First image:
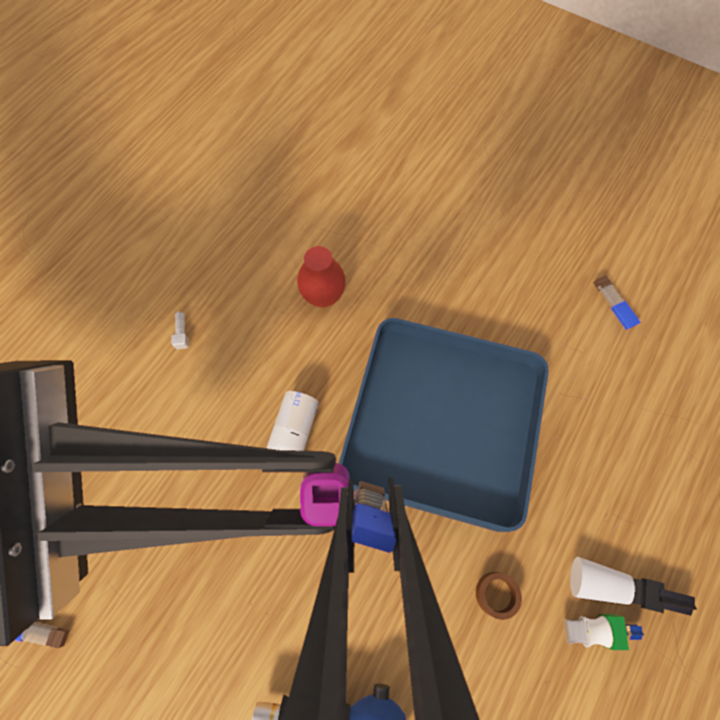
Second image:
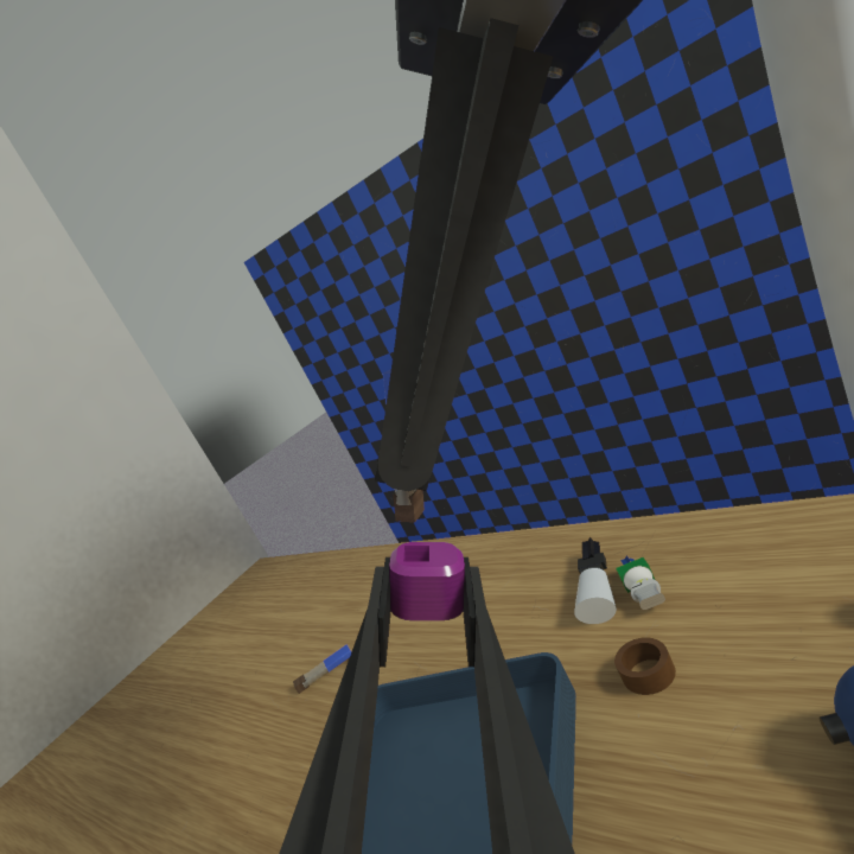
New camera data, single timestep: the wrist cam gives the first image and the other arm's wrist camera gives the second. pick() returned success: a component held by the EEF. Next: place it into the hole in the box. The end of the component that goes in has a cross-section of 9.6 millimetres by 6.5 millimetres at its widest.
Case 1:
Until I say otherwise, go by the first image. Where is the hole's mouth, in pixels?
(325, 494)
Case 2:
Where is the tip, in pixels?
(369, 491)
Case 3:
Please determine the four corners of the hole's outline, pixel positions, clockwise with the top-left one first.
(312, 485), (338, 484), (338, 503), (312, 503)
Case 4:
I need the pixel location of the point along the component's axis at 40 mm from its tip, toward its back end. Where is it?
(372, 529)
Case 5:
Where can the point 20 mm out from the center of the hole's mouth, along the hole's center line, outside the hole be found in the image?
(323, 515)
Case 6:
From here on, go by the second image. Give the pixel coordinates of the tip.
(410, 515)
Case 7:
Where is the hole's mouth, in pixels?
(416, 553)
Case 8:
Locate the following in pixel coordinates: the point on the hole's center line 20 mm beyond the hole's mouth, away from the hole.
(416, 489)
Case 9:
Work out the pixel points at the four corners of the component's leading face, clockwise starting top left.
(406, 509), (423, 510), (414, 522), (396, 521)
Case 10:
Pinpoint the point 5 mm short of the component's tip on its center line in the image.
(409, 501)
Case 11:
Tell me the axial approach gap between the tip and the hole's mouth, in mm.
5 mm
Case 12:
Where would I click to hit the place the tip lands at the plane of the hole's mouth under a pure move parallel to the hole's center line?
(410, 529)
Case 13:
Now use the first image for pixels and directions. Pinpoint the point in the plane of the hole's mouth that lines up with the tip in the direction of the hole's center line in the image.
(368, 487)
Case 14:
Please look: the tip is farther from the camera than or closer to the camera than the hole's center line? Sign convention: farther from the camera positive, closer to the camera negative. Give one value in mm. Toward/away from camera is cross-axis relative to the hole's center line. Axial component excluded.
-2
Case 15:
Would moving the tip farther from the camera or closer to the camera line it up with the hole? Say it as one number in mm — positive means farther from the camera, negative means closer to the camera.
2
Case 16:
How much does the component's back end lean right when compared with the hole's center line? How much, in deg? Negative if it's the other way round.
-1
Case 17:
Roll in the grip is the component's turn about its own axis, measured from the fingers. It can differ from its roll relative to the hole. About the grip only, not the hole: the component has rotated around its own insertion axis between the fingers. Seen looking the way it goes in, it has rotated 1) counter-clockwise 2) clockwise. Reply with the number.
2
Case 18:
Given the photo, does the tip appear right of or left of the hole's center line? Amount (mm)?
Right, 17 mm
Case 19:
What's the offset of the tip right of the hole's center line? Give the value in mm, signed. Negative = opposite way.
17
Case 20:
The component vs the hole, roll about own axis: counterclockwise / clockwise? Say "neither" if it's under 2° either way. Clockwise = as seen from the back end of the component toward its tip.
Clockwise
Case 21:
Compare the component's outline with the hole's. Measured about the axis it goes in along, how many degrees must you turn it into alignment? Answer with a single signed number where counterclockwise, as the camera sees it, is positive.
+18 degrees
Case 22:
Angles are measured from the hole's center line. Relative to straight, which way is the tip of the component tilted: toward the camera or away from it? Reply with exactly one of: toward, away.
away
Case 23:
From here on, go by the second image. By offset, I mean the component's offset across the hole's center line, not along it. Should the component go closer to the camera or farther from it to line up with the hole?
Closer
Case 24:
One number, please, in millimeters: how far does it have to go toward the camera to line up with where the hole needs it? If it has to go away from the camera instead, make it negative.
+17 mm
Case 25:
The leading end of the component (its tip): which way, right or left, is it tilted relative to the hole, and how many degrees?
Right, 4°
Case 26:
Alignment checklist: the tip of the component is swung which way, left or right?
right
